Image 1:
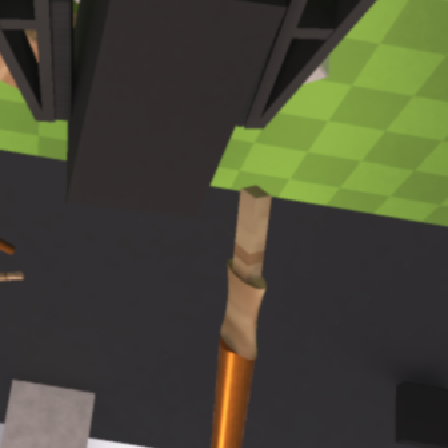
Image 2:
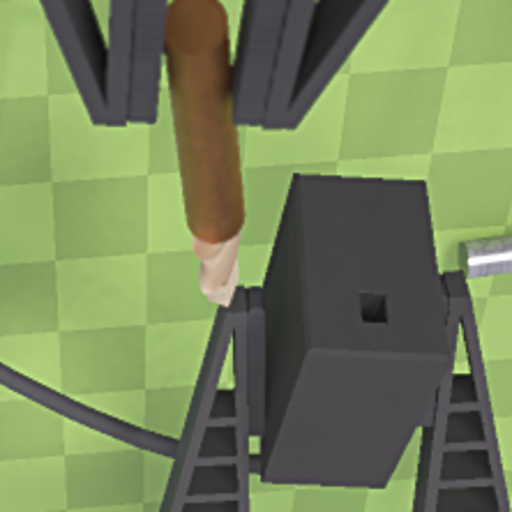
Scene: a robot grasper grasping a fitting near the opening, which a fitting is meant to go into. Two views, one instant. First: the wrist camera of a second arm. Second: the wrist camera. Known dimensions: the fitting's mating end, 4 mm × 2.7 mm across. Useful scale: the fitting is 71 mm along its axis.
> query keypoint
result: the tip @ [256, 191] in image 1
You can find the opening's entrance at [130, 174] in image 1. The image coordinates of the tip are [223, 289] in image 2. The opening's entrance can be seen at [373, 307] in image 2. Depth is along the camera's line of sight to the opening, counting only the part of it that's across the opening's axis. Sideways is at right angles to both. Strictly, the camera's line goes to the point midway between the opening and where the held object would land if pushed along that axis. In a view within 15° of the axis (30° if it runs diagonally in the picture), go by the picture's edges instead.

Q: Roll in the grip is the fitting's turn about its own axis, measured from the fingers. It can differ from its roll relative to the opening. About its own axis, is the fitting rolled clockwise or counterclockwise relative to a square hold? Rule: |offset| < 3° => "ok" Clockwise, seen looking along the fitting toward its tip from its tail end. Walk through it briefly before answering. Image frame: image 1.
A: Across its tip, its midline runs from [248, 193] to [263, 189]
Square in the fingers, that would run from [247, 191] to [265, 191]
So it's rolled about 19° clockwise
Answer: clockwise
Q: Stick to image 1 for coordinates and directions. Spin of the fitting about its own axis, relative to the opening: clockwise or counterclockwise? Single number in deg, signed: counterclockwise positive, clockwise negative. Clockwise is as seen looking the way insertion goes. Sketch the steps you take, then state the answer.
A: Across its tip, its midline runs from [248, 193] to [263, 189]
Matched to the opening, that would run from [247, 191] to [265, 191]
So it's rolled about 20° clockwise
Answer: -20
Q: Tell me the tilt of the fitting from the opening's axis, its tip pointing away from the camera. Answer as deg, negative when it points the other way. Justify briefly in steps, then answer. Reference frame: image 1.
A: Tip at [256, 191]
30 mm back along its center line: [237, 353]
If it were straight, that would be at [197, 306]
The difference has a component of 37.8 px toward the camera
At about 4.56 px/mm, that's 37.8 / 4.56 = 8.3 mm
Its tail end leans asin(8.3 / 30) = 16° that way, so its tip points away from the camera
Answer: 16
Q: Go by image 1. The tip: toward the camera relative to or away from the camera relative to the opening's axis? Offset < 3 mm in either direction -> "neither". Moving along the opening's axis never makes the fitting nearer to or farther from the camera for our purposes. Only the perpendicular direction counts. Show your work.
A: Image 1: tip at [256, 191], opening at [130, 174]
Image 2: tip at [223, 289], opening at [373, 307]
Let g be the gap along the axis, d the offset away from image 1's camera, and s the offset to the right in image 1
s ≈ 17.8 mm
In image 1 it looks -2.9 mm out along the axis: 0.72 g - 0.69 d + 0.08 s = -2.9
In image 2 it looks -4.4 mm out along the axis: 0.63 g + 0.57 d - 0.52 s = -4.4
Solving: g = 1.0 mm, d = 7.4 mm
Answer: away
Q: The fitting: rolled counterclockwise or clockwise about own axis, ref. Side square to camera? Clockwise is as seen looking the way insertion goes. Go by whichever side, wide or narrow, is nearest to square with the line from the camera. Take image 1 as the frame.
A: clockwise
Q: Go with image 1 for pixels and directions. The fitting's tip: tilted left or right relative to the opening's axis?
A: left
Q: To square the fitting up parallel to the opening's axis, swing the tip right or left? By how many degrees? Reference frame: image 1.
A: right, 17°
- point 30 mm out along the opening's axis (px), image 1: [93, 295]
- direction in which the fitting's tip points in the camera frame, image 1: [-0.03, -0.82, -0.57]
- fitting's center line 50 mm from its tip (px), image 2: [206, 132]
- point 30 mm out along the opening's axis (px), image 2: [441, 139]
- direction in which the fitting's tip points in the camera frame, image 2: [0.13, 0.15, 0.98]
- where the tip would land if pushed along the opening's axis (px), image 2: [222, 295]
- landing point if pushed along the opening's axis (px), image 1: [258, 185]
